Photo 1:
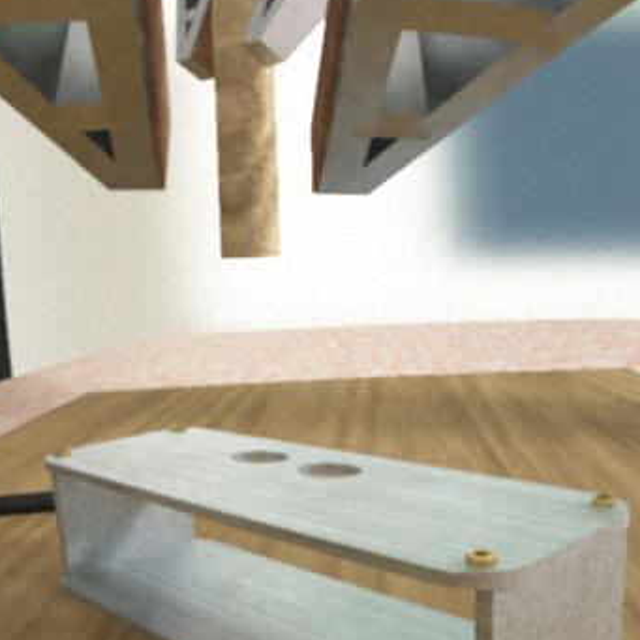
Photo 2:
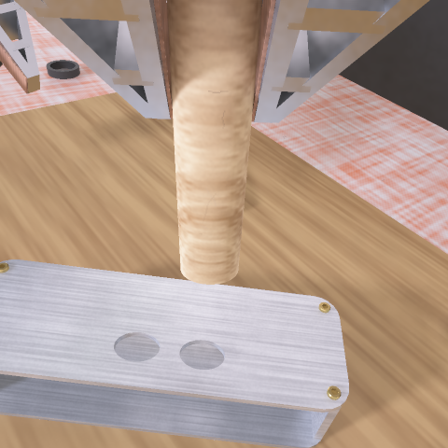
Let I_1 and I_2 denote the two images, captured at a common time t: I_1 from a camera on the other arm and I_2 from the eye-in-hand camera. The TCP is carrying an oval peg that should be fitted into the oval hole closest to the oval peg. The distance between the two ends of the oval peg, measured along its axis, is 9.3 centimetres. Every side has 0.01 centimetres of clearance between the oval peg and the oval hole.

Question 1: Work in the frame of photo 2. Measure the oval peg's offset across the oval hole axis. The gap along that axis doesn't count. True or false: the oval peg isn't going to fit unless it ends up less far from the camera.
False
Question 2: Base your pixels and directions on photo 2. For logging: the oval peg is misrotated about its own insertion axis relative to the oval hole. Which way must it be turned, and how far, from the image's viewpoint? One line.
clockwise 6 degrees
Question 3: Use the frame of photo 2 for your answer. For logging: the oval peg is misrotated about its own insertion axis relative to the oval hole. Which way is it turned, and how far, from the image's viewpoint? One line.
counterclockwise 6 degrees
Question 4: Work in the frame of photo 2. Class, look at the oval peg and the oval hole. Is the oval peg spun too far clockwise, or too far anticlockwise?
anticlockwise
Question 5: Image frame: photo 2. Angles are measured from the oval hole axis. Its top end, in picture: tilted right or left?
left
